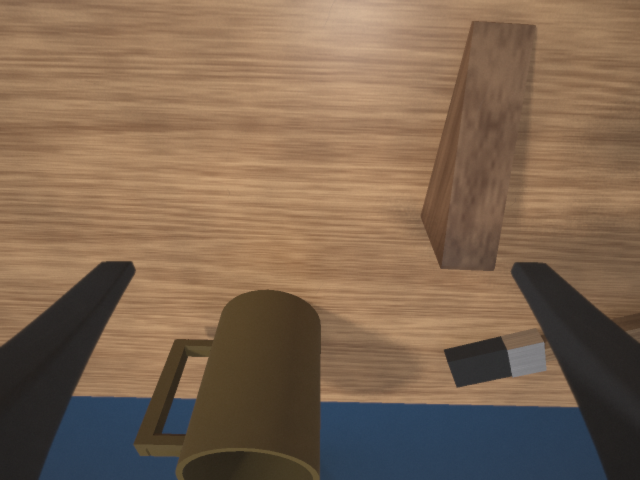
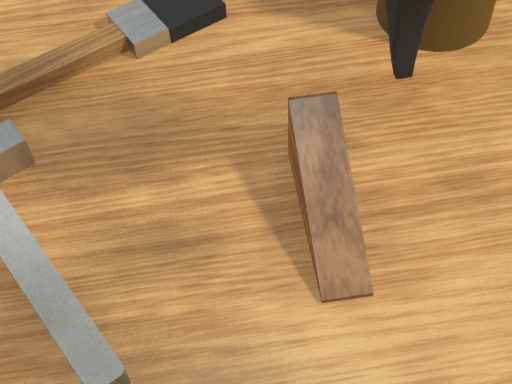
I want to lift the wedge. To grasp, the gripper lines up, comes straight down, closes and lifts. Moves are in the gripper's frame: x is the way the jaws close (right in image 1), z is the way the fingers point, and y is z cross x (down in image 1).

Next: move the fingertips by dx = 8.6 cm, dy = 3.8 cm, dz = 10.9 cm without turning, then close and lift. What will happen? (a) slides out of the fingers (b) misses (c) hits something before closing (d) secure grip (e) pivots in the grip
d
